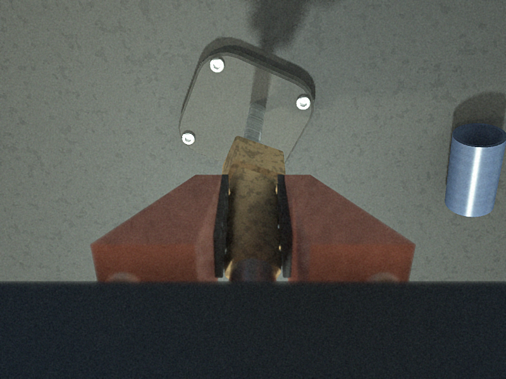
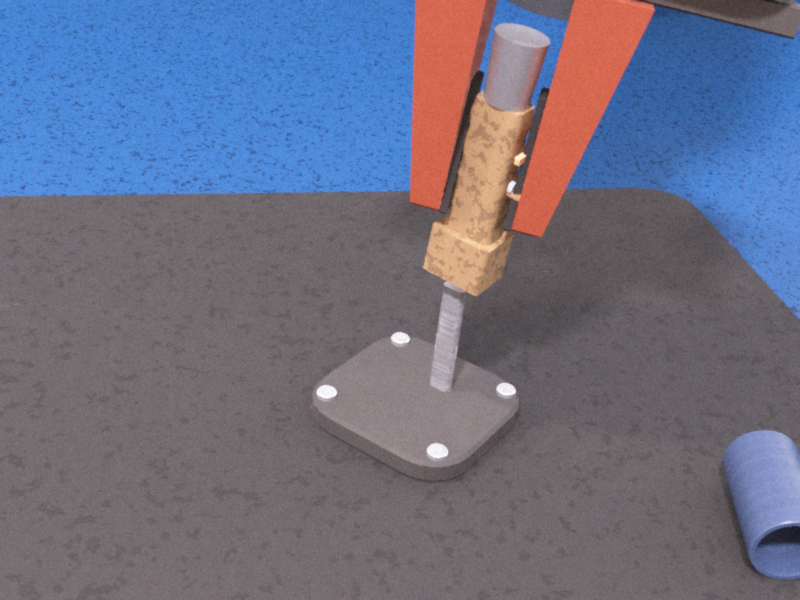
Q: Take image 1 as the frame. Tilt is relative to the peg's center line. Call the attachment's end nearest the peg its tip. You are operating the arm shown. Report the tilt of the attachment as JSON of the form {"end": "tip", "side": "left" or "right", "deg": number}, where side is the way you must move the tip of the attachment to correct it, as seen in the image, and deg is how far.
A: {"end": "tip", "side": "right", "deg": 5}
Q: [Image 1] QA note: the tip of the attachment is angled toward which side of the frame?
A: Left
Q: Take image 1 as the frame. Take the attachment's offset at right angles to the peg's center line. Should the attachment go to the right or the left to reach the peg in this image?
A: The left
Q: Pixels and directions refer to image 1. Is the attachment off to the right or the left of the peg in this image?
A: The right
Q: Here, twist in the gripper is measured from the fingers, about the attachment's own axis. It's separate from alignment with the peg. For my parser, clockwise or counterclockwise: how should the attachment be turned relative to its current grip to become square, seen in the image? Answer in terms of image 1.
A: counterclockwise
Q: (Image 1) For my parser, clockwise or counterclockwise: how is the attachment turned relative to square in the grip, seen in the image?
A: clockwise
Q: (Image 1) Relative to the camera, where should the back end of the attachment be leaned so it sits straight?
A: Toward the camera
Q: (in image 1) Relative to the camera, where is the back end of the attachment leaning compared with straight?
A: Away from the camera
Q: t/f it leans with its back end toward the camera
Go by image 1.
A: false
